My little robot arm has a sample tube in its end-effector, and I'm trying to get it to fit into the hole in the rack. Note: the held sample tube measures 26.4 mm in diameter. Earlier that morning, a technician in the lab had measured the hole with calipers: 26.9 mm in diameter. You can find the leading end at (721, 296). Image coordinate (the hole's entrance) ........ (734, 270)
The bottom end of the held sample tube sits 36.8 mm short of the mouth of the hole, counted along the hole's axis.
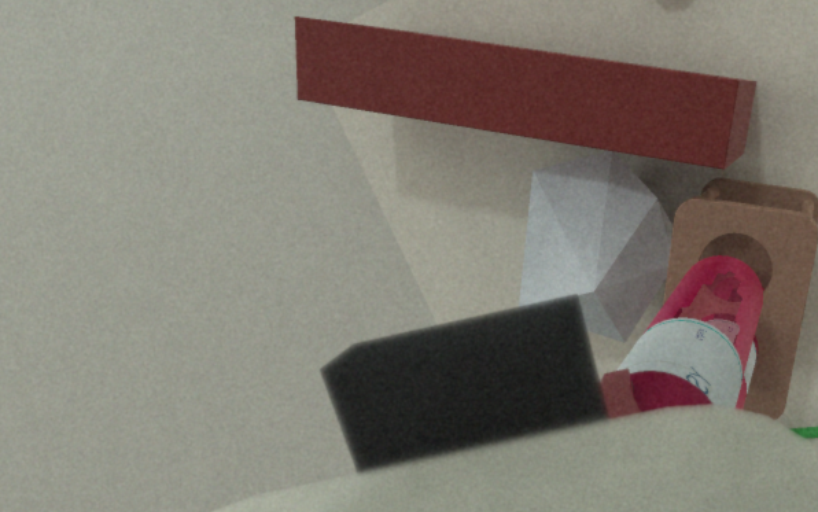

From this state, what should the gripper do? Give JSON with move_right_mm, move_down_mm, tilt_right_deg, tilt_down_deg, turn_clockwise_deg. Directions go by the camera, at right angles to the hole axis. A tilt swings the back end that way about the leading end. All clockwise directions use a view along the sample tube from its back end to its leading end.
{"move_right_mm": 0.0, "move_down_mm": 0.0, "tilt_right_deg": 0, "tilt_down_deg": 0, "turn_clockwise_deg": 0}
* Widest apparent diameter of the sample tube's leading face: 75 px
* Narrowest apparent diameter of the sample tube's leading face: 72 px
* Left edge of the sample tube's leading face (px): (684, 294)
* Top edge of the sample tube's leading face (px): (722, 259)
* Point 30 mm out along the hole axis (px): (724, 291)
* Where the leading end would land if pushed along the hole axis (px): (734, 270)
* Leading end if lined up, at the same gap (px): (721, 296)
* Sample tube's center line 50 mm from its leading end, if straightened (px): (696, 346)
